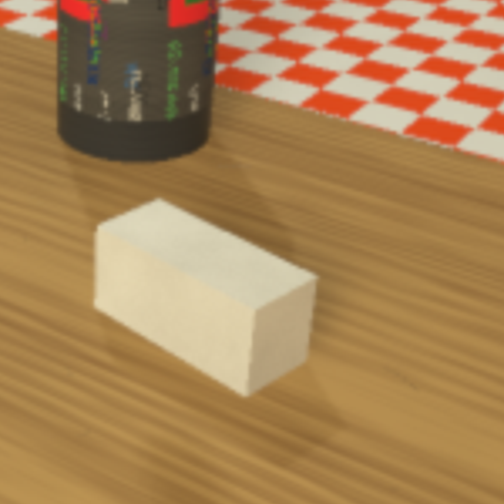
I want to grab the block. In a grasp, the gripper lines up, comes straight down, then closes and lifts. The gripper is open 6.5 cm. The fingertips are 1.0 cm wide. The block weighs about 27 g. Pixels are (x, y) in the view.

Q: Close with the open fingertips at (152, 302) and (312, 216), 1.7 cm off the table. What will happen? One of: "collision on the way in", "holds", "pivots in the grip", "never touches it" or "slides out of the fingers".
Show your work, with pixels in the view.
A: Way in: clear.
The fingers overlap it by 0.8 cm from their tips.
Width at the pads: 2.2 cm
Once gripped, the pads press on it head-on.
Weight: about 27 g
Center of mass: (199, 292), 0.1 cm horizontally from the middle of where it's gripped
The pads can hold that.
Answer: holds
